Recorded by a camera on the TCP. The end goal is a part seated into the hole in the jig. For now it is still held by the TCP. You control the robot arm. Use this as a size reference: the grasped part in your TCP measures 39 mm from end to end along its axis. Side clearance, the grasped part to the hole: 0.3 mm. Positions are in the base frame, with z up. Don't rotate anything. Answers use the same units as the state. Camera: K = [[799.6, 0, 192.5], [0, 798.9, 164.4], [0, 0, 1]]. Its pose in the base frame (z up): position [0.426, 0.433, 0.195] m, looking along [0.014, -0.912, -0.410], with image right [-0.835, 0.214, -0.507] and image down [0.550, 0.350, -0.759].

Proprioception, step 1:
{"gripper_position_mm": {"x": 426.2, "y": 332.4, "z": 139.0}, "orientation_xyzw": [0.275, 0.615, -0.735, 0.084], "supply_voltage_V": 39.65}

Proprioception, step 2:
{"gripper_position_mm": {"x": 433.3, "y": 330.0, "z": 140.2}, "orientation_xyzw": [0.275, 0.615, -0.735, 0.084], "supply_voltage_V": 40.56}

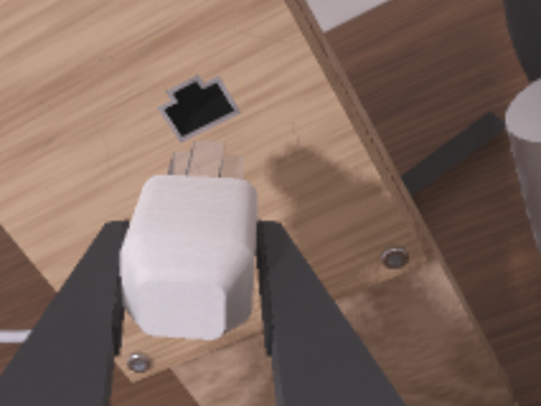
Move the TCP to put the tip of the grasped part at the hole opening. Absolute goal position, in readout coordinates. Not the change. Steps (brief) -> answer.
Now at {"x": 433.3, "y": 330.0, "z": 140.2}
Move by {"x": -5.0, "y": -29.4, "z": -1.5}
x: 433.3 - 5.0 = 428.3
y: 330.0 - 29.4 = 300.6
z: 140.2 - 1.5 = 138.7
=> {"x": 428.3, "y": 300.6, "z": 138.7}
